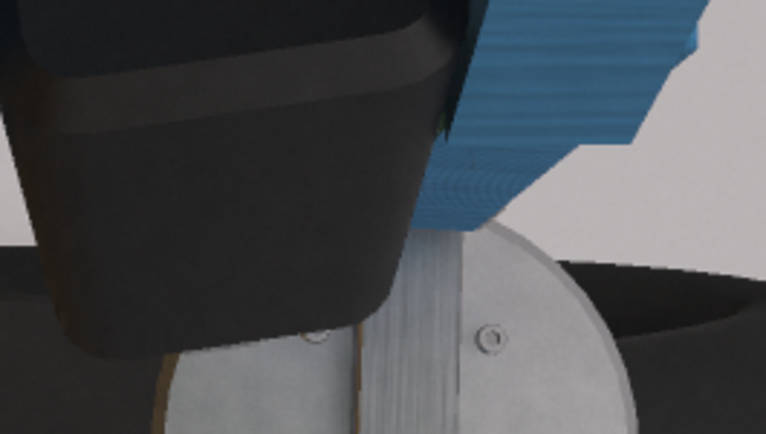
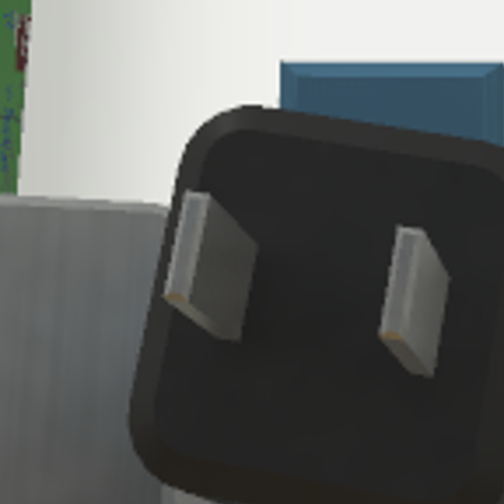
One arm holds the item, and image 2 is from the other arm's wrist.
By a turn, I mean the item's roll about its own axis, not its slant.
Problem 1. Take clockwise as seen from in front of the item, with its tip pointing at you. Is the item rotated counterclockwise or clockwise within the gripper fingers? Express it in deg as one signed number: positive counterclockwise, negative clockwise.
-8
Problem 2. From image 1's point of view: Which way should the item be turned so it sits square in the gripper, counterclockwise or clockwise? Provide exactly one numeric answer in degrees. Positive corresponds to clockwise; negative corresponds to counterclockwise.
8
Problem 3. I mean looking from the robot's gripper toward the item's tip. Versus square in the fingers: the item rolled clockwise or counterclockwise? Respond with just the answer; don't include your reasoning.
Counterclockwise
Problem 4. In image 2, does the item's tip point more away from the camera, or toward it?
Toward
